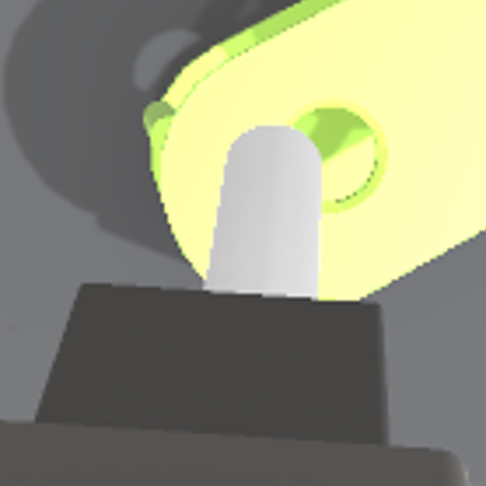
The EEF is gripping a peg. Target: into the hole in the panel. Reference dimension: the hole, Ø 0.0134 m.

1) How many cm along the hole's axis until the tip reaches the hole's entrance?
Can't tell exactly when looking along the axis: about 1.1 to 3.5 cm. A look from the side would settle it.
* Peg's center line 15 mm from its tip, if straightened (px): (290, 181)
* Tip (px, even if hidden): (273, 163)
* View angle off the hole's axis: 11.4 degrees
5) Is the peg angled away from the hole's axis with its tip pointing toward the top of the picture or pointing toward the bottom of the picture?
Up
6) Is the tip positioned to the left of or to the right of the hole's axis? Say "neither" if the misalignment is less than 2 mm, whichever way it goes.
Left
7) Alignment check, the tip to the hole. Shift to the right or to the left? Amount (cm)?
1.2 cm right
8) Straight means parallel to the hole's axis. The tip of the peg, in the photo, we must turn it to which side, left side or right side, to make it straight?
left
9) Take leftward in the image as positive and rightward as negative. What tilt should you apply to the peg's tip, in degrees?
8.9°
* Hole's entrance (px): (331, 155)
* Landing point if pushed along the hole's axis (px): (247, 134)
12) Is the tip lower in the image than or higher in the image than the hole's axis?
Higher
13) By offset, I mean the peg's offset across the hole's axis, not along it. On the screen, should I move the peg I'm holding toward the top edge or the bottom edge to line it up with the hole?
bottom
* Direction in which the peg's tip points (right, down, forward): [-0.02, -0.31, 0.95]
